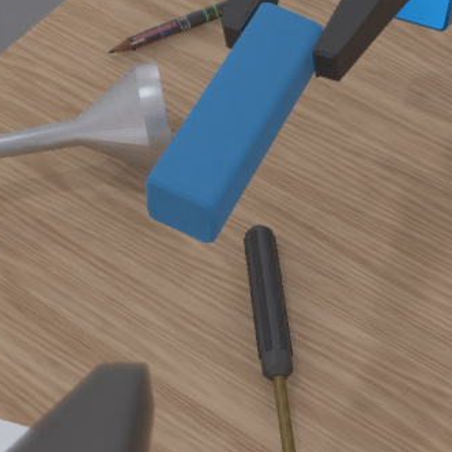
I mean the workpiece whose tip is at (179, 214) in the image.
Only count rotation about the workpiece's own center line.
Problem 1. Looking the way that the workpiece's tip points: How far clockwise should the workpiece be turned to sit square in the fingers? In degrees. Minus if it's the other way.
9
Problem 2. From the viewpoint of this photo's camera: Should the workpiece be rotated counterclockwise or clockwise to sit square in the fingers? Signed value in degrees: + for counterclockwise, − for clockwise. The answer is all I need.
9
